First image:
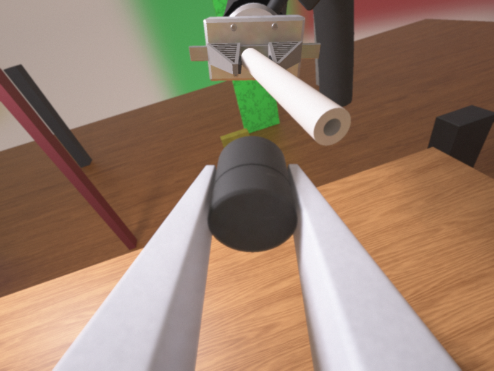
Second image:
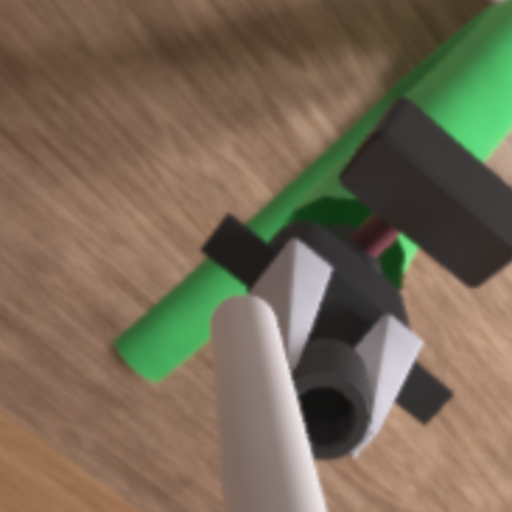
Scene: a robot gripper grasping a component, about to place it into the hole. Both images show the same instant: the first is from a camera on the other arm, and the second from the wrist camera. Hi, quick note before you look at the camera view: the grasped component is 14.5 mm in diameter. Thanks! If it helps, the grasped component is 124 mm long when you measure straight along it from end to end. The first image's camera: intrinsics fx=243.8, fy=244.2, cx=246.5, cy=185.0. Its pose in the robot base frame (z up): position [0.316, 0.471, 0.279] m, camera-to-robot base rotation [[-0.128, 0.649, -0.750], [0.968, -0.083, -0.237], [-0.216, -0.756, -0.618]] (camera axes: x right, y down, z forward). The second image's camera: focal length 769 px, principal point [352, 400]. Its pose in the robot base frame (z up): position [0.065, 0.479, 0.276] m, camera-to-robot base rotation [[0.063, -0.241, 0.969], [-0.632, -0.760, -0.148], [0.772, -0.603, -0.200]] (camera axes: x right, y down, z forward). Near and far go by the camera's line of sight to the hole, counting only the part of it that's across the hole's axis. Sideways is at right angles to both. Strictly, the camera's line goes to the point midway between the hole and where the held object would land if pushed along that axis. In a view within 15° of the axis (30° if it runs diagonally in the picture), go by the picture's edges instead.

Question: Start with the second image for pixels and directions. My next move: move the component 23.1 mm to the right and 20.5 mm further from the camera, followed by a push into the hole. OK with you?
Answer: No. Tilt the component's tail end 12.9 degrees to the left and 5.0 degrees nearer to the camera, pivoting on its tip. Then make that move, and slide it straight in.

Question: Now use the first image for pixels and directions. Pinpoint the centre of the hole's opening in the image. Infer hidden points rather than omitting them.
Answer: [251, 166]

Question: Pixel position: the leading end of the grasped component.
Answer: [332, 127]

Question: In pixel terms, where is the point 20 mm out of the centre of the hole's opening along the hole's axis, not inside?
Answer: [251, 140]

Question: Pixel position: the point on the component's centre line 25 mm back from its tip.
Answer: [303, 103]

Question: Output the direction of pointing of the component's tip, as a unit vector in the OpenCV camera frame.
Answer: [0.23, 0.60, -0.77]

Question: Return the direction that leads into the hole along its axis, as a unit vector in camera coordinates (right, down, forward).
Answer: [-0.01, 0.61, -0.79]

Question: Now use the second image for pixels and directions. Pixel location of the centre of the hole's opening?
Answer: [321, 417]

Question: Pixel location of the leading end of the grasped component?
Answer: [243, 325]

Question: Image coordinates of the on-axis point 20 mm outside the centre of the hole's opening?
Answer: [318, 451]

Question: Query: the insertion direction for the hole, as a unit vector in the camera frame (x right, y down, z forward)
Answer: [0.00, -0.36, 0.93]

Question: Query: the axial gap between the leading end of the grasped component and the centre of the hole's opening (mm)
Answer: 10.1

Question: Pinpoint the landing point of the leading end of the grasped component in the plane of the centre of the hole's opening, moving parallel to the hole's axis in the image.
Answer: [249, 314]

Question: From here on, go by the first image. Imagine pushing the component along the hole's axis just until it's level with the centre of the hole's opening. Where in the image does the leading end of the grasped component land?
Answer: [340, 140]
